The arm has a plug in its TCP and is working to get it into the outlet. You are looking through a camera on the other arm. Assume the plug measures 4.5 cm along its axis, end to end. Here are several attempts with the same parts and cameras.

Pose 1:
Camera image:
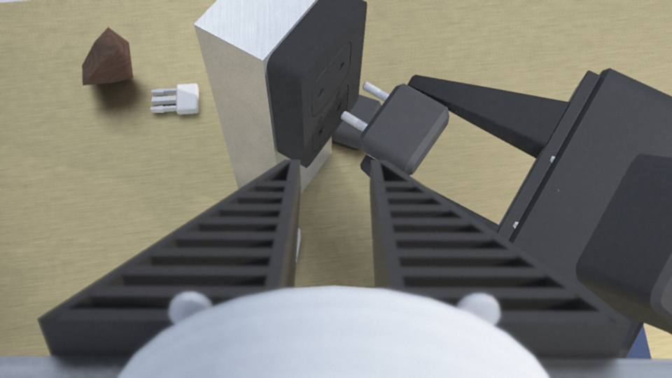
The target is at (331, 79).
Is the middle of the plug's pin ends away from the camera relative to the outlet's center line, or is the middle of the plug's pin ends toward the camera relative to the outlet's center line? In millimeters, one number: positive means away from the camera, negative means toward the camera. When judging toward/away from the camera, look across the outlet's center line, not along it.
9.1
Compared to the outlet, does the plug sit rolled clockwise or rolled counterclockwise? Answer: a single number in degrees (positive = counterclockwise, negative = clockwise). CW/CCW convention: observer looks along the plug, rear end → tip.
12
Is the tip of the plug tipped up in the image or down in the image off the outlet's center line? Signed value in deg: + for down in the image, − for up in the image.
-3
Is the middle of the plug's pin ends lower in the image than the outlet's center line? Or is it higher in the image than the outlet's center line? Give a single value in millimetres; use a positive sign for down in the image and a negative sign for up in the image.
3.7
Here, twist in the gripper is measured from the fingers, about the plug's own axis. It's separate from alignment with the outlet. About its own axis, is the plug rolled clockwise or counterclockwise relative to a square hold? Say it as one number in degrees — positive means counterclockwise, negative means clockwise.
-7
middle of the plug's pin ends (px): (353, 99)
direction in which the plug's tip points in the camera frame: [-0.81, -0.52, 0.26]

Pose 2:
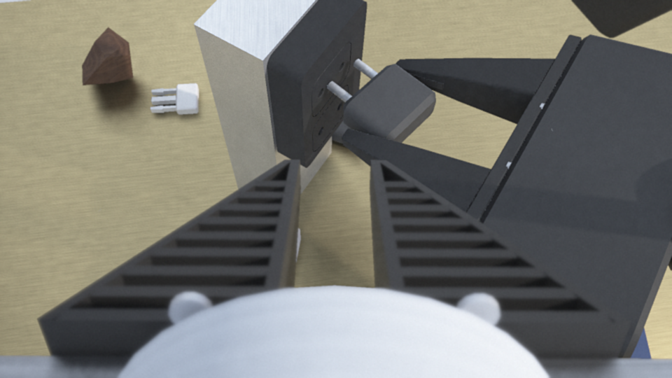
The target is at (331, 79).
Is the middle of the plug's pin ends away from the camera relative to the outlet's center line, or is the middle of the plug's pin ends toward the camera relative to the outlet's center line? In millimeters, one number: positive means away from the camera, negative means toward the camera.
3.7
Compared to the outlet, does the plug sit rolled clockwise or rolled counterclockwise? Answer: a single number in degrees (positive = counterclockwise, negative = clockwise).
0
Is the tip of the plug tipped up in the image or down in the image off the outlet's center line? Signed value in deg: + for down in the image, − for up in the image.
-9
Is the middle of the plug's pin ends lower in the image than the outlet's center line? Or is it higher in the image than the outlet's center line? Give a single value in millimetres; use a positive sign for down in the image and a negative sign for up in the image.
-5.3
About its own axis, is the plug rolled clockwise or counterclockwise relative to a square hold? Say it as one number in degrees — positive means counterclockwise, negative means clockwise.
0
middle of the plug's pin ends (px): (342, 73)
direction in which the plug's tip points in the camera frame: [-0.73, -0.61, 0.30]

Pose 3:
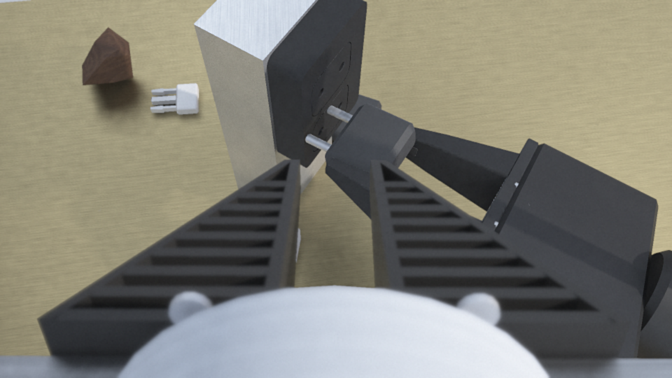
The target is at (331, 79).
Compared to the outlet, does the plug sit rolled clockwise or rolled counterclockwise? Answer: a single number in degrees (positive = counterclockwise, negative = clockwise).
4
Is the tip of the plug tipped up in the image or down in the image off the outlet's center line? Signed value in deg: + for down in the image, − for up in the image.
3
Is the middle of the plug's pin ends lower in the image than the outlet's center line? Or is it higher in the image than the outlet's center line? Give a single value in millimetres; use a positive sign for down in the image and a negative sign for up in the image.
21.6
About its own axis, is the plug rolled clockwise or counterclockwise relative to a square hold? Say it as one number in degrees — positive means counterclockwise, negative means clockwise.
29
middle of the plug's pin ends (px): (318, 123)
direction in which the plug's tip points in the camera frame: [-0.83, -0.44, 0.35]

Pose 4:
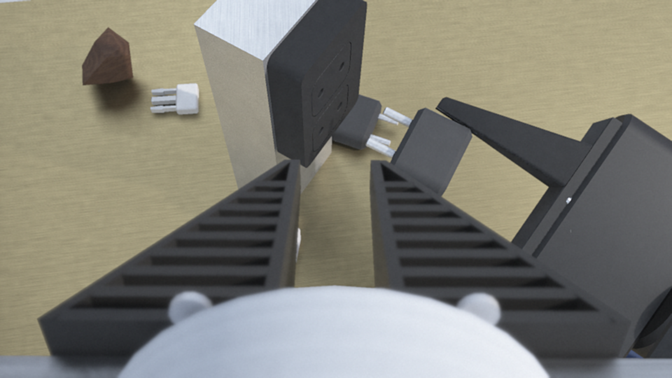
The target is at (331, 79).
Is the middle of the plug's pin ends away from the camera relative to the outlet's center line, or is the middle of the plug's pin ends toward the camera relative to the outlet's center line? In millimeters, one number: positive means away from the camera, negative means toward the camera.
14.1
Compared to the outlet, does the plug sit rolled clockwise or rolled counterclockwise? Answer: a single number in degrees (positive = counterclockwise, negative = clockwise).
9
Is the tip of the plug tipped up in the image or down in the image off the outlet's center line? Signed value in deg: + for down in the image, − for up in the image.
1
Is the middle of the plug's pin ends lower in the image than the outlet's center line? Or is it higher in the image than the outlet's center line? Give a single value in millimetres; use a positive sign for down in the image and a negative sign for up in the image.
9.9
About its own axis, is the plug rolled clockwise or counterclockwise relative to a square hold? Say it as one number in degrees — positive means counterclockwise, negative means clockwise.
-16
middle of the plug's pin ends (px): (375, 125)
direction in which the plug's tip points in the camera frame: [-0.88, -0.46, 0.12]
